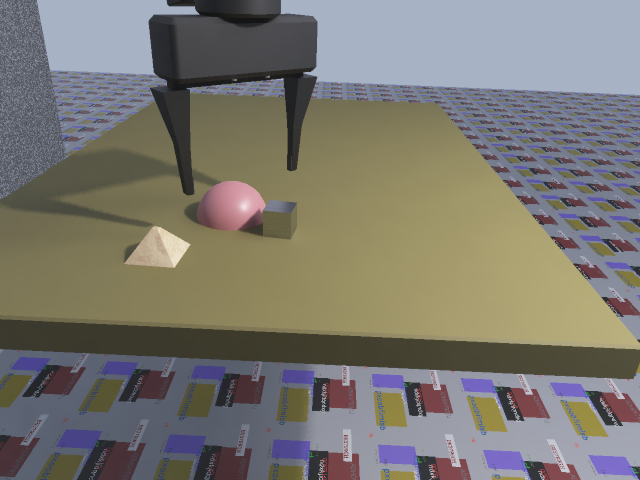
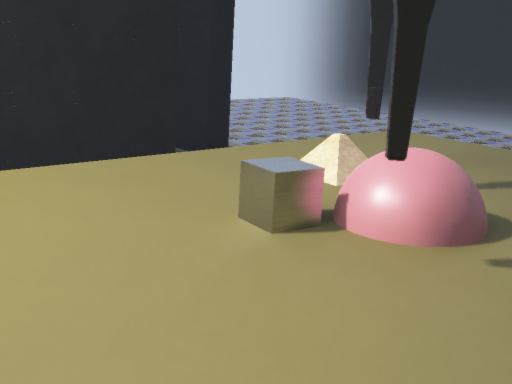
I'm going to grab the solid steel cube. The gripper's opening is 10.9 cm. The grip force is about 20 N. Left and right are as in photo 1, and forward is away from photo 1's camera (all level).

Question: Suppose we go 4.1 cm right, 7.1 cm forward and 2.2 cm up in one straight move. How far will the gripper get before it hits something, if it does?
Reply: All the way
